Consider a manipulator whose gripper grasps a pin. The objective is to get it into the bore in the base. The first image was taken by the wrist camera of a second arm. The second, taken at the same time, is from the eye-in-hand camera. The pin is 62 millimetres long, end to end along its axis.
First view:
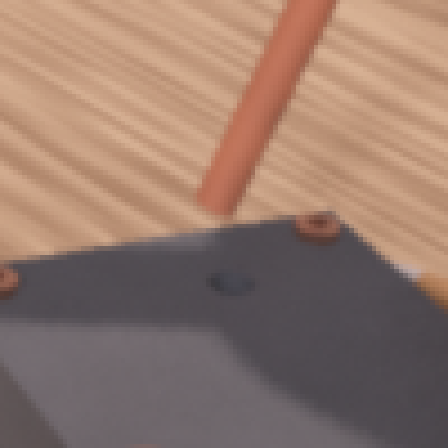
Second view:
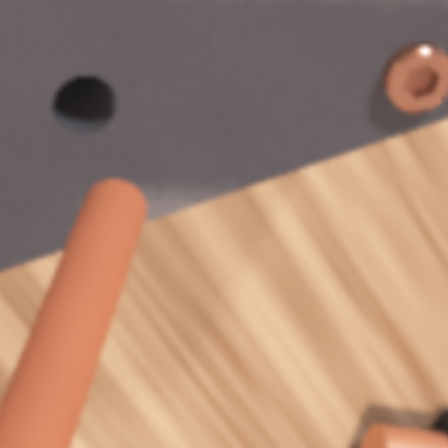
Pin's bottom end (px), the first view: x=214, y=204
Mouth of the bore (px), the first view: x=231, y=283
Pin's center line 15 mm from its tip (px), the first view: x=264, y=100
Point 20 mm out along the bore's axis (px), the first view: x=250, y=138
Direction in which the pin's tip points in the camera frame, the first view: [-0.39, 0.82, 0.42]
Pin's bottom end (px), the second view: x=115, y=207
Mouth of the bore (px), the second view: x=84, y=105
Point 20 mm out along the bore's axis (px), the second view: x=116, y=208
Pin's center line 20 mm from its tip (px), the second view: x=69, y=332
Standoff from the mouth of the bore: 7.6 mm
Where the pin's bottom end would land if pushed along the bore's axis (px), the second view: x=103, y=169
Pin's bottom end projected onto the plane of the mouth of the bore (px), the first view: x=208, y=257
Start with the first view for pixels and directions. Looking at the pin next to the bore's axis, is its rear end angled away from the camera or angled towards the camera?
Away
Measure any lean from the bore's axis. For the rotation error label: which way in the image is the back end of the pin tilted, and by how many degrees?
Right, 17°
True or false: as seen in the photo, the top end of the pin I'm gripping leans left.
False
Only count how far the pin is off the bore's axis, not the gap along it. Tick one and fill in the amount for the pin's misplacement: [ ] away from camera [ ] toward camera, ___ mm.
Away from camera, 5.8 mm
